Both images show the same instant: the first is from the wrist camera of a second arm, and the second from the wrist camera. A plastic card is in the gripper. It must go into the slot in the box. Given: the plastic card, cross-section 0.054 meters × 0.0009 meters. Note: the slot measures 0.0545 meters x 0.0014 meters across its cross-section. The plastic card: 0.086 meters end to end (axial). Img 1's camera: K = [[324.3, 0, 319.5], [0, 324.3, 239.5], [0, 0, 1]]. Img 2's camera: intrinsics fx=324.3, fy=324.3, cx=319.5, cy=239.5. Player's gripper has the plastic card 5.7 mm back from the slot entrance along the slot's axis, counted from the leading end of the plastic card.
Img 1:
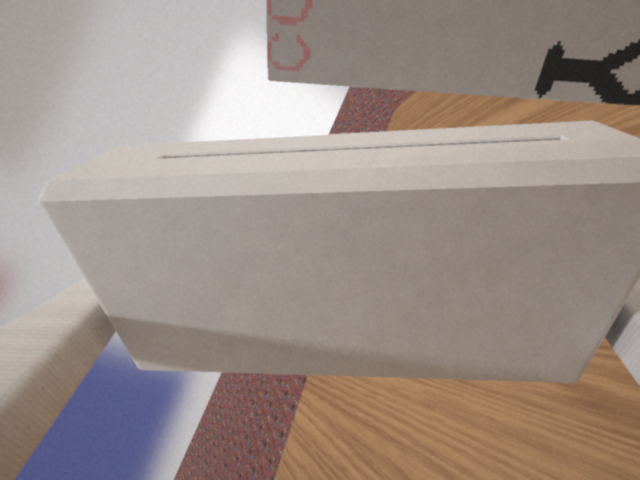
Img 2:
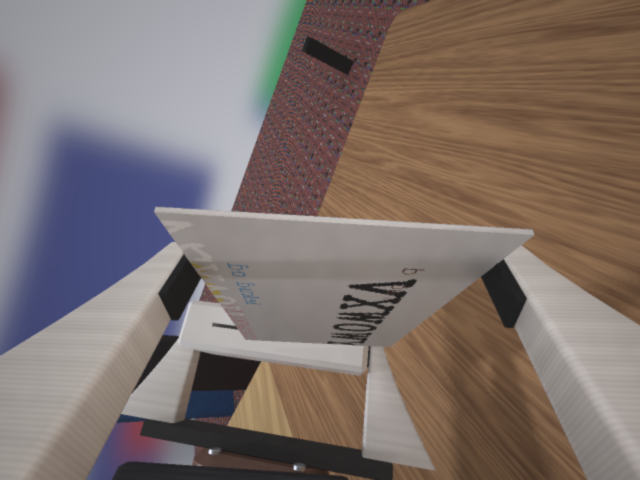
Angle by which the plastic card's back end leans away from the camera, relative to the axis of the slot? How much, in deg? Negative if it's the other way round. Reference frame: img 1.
+6
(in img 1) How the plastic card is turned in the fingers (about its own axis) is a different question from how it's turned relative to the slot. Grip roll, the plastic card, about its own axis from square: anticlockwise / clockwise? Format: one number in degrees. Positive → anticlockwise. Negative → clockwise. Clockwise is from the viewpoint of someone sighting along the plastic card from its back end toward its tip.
0
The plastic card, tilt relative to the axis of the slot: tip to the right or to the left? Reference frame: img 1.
left
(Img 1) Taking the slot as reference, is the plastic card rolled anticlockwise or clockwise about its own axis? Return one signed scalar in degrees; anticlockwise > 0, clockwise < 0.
+6
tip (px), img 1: (503, 96)
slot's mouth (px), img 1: (348, 147)
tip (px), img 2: (318, 342)
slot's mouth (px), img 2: (276, 332)
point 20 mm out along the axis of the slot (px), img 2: (264, 323)
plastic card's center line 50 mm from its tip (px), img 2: (328, 300)
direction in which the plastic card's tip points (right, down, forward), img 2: [-0.05, 0.48, 0.88]
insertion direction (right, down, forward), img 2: [0.09, 0.41, 0.91]
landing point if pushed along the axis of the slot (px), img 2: (319, 344)
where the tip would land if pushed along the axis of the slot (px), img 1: (492, 145)
